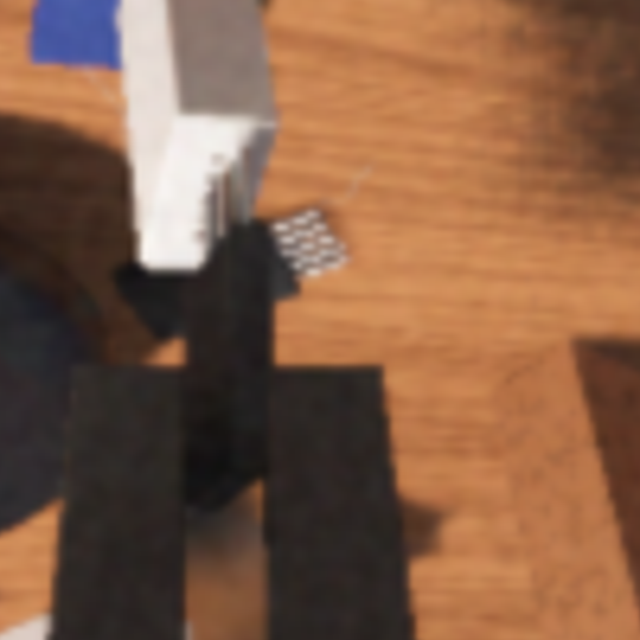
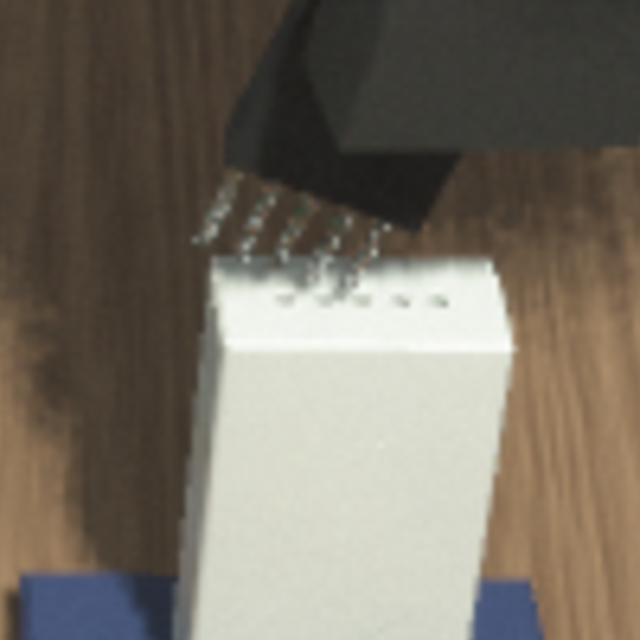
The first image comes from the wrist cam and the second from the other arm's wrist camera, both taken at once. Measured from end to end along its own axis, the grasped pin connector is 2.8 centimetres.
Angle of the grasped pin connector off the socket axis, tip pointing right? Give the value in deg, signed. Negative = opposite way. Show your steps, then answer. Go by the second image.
Tip at (274, 266)
10 mm back along its center line: (335, 154)
If it were straight, that would be at (287, 144)
The difference has a component of 48.2 px right
At about 15.59 px/mm, that's 48.2 / 15.59 = 3.1 mm
Its back end leans asin(3.1 / 10) = 18° that way, so its tip points left
Final answer: -18
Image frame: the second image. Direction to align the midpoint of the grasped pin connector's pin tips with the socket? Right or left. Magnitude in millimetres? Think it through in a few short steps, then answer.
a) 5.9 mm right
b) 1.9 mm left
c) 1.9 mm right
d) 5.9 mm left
Tip at (274, 266), socket at (360, 298)
Gap along the axis ≈ 2.5 mm
Pushed straight in, it lands at (270, 296)
Its miss has a component of 89.7 px left
Scale that way ≈ 15.23 px/mm
Offset = 89.7 / 15.23 = 5.9 mm
Final answer: a
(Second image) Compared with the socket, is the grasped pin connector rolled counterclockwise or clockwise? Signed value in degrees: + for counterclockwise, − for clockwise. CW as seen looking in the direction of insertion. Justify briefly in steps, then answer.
Across its tip, its midline runs from (195, 238) to (351, 294)
Matched to the socket, that would run from (196, 244) to (351, 287)
So it's rolled about 6° clockwise
Final answer: -6
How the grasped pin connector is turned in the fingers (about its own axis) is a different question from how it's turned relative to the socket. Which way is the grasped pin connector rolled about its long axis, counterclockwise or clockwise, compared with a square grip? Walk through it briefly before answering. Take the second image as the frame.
Across its tip, its midline runs from (195, 238) to (351, 294)
Square in the fingers, that would run from (198, 255) to (348, 276)
So it's rolled about 17° clockwise
Final answer: Clockwise
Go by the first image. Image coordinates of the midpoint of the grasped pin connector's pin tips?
(224, 173)
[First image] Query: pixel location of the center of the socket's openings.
(208, 199)
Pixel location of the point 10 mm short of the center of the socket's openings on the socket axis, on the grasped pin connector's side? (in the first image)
(219, 286)
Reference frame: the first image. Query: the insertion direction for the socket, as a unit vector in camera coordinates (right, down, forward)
[-0.09, -0.85, 0.52]
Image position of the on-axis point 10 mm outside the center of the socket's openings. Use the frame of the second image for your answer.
(376, 177)
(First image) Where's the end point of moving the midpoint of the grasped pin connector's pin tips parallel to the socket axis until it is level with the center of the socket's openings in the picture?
(221, 152)
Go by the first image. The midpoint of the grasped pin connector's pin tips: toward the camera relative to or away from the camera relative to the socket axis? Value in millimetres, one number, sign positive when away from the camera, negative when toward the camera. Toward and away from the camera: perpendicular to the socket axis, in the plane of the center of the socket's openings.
-5.7
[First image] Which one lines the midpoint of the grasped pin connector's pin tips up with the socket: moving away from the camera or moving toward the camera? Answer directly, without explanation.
Away
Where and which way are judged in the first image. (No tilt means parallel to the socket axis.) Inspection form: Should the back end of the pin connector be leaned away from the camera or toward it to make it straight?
The back end should be leaned 17° toward the camera.
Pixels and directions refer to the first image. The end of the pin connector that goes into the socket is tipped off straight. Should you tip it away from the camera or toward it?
away
